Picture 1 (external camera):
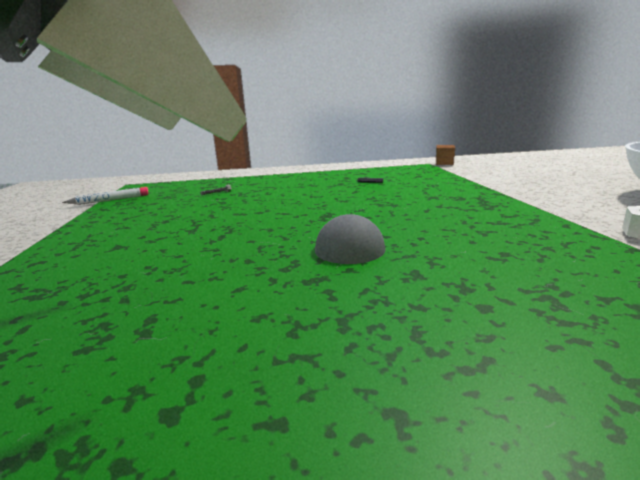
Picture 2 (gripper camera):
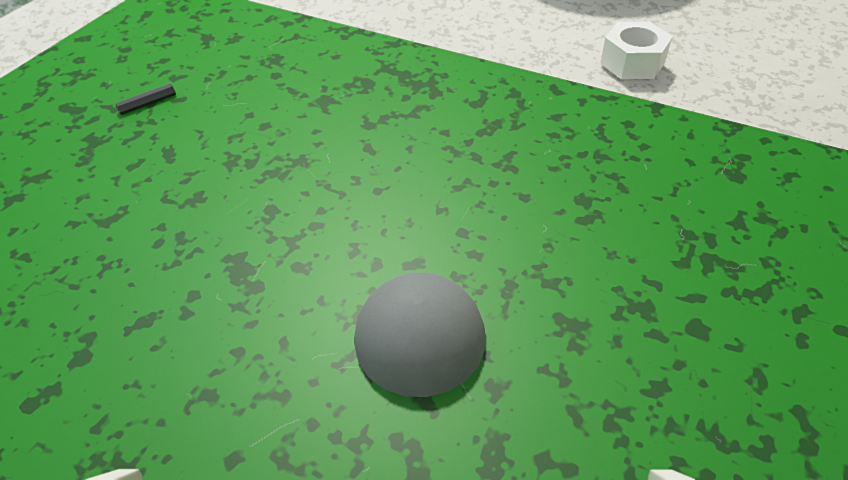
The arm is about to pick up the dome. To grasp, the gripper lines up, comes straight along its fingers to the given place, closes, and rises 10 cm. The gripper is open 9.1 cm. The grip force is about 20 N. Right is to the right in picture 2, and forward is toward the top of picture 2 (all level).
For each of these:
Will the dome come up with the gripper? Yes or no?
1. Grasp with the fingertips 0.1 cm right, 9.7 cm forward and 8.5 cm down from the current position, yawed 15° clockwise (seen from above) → Yes
